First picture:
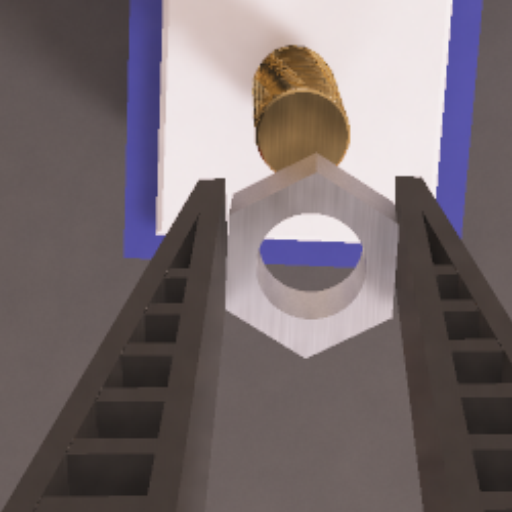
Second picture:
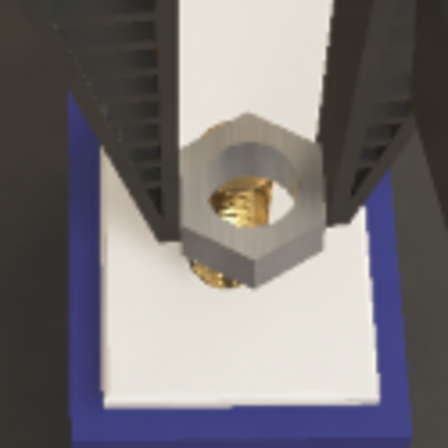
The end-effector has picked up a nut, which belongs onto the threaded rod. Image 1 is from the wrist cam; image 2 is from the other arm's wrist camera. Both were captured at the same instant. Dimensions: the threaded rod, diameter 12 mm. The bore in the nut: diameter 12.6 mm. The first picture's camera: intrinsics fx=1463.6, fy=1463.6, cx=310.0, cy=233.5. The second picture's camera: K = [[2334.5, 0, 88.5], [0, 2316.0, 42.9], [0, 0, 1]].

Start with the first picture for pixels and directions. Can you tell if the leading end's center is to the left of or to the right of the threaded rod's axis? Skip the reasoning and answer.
Right
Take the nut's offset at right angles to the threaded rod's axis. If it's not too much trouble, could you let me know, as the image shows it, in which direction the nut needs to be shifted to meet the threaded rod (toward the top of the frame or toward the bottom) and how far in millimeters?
Toward the top of the frame, 12.0 mm
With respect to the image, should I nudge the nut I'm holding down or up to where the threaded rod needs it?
up
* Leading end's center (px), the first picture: (310, 242)
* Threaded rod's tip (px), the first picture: (303, 136)
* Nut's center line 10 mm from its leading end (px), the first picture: (311, 266)
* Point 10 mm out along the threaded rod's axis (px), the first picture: (306, 154)
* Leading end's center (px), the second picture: (250, 217)
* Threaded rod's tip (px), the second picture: (235, 155)
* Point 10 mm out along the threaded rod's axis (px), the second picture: (238, 122)
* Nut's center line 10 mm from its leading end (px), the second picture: (251, 184)
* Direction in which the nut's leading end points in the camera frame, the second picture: [0.05, 0.50, 0.87]
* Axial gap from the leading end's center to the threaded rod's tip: 4.8 mm
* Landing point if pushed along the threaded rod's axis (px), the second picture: (248, 231)
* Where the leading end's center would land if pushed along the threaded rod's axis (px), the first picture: (309, 231)
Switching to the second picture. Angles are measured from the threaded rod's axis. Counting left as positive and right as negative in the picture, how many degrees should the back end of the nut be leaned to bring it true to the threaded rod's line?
-2.4°
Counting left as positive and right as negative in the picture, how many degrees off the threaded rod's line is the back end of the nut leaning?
2.4°
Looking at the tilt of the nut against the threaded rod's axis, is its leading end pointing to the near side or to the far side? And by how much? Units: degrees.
Far side, 0.3°
